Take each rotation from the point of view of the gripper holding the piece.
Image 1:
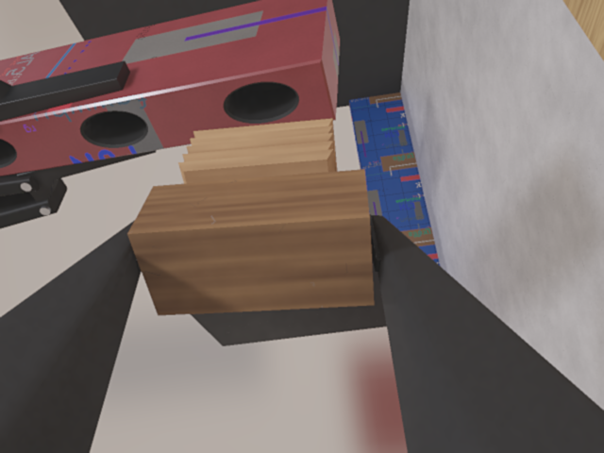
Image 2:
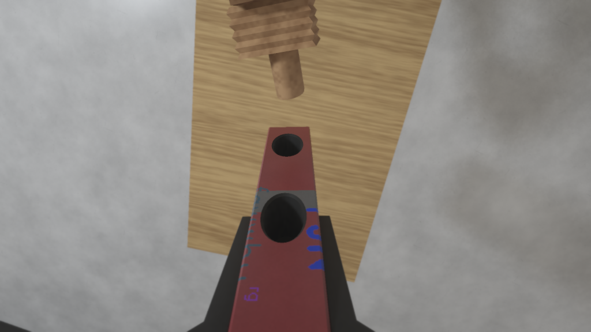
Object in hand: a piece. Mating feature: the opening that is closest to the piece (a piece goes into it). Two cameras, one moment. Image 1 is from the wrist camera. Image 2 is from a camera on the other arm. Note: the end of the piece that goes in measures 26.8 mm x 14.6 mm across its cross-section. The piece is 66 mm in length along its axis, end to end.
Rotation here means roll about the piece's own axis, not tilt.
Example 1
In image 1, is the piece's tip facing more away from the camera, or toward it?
Away

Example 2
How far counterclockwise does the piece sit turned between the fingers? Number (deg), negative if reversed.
7
